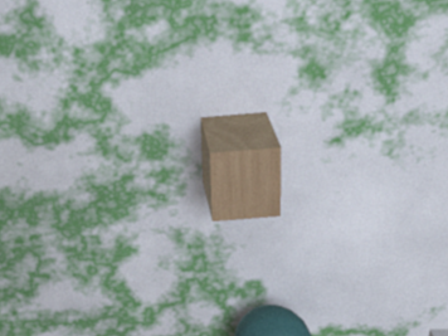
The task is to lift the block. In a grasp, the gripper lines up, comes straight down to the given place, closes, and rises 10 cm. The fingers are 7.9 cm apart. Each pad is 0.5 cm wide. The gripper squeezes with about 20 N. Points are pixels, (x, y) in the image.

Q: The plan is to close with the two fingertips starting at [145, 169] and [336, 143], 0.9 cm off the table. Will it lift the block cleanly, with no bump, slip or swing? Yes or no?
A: Yes
